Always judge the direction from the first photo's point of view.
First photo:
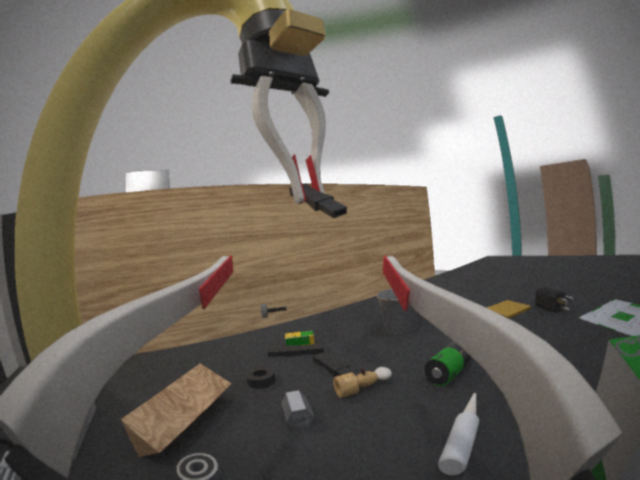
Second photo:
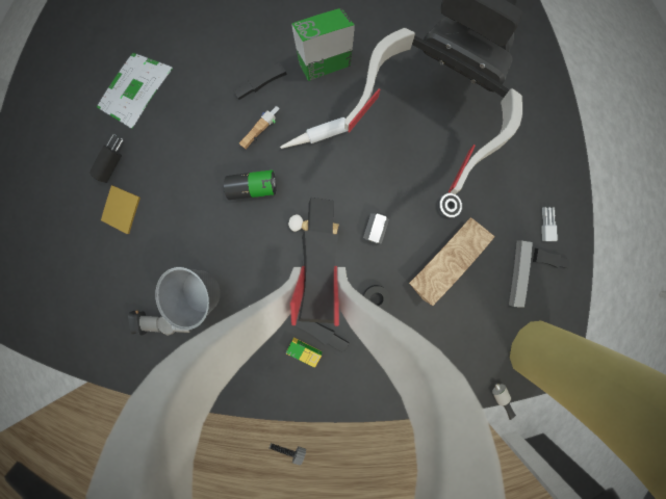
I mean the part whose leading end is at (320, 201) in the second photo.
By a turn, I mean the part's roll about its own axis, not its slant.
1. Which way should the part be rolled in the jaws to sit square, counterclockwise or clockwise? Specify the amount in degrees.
clockwise, 15°

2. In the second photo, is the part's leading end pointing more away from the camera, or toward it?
away
